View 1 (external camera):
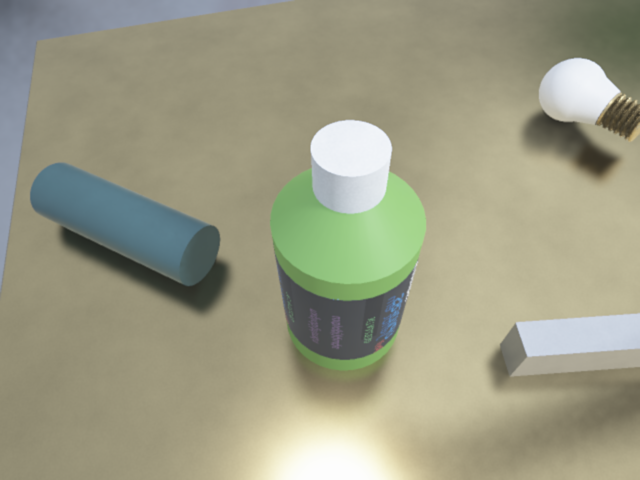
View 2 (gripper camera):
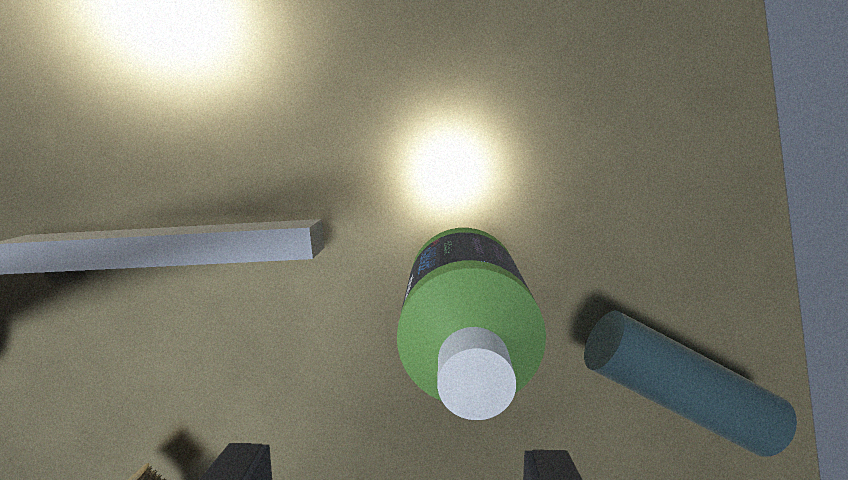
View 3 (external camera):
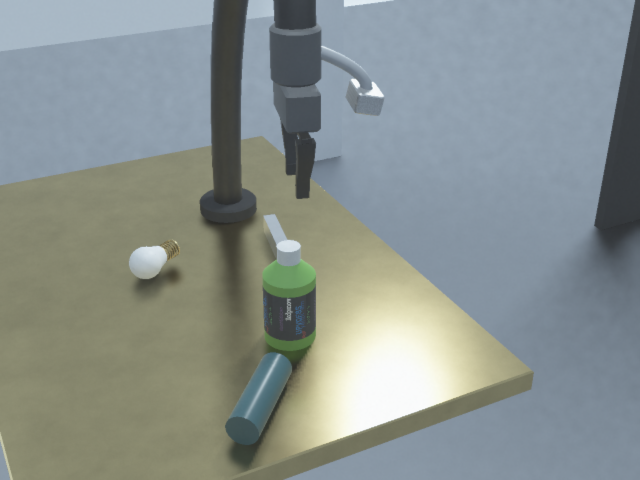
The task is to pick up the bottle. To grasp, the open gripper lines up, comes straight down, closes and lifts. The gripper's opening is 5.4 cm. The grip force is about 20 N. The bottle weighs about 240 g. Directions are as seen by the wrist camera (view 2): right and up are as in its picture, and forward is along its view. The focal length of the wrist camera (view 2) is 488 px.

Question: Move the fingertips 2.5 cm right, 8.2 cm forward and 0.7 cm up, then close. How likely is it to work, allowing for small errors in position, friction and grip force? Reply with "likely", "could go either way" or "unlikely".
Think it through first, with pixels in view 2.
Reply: Open fingertips: (403, 353) and (545, 356)
Their height above the table: 11.5 cm
Way in: clear.
The fingers overlap it by 1.4 cm from their tips.
Width at the pads: 2.7 cm
Once gripped, the pads press on it head-on.
Weight: about 240 g
Center of mass: (467, 309), 0.4 cm horizontally from the middle of where it's gripped
The pads can hold that.
Answer: likely
